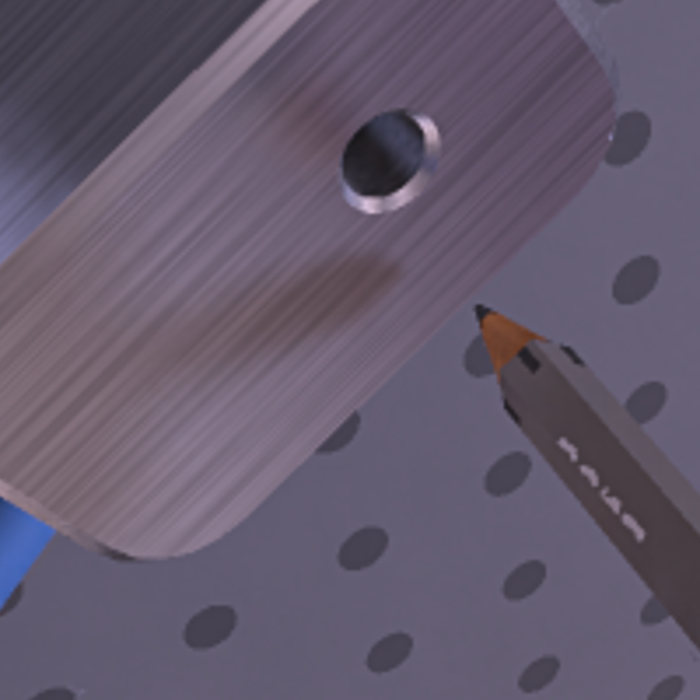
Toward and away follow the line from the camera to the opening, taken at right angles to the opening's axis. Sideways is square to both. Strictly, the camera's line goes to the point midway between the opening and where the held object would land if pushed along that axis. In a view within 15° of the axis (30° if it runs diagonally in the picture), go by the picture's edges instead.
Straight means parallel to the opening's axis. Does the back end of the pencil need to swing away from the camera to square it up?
Yes

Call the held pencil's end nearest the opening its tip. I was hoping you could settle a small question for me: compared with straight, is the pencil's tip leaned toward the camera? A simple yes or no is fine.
No

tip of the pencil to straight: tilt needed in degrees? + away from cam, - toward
-11°

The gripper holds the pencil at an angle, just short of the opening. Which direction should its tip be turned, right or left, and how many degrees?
Left, 2 degrees

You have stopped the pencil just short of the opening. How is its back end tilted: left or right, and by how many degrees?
Left, 2°

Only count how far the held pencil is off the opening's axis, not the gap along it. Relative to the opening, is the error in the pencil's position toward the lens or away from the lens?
Away from the lens

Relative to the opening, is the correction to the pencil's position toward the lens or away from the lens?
Toward the lens

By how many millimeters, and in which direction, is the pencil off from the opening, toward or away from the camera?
9.6 mm away from the camera
